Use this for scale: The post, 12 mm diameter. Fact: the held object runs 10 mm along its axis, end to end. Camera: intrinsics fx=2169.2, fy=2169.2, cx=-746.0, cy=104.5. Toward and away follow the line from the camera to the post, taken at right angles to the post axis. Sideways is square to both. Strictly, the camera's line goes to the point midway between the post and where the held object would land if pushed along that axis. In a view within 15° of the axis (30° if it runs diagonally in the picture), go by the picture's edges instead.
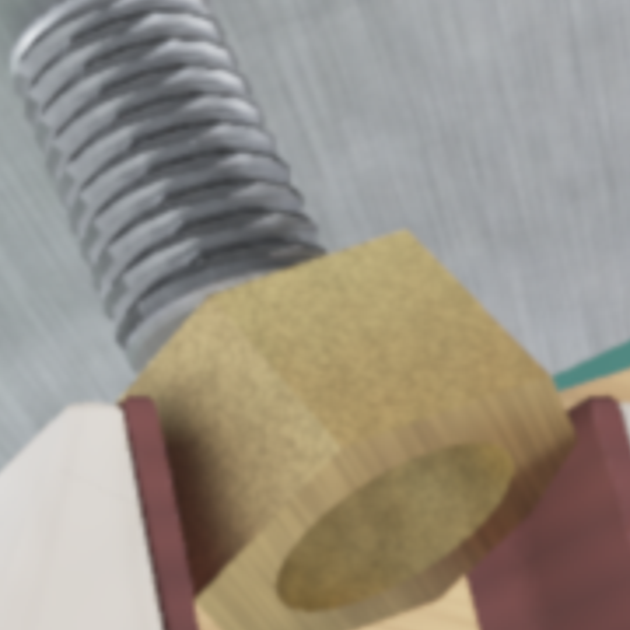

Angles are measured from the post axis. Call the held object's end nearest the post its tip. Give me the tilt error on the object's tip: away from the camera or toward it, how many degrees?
Away from the camera, 5°
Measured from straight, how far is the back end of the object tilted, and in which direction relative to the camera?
5°, toward the camera
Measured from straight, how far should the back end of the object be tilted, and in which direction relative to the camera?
5°, away from the camera
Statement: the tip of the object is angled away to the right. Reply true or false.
false
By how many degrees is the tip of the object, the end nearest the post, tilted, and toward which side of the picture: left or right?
15° to the left
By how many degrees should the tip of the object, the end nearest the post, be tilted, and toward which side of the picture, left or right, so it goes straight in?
15° to the right
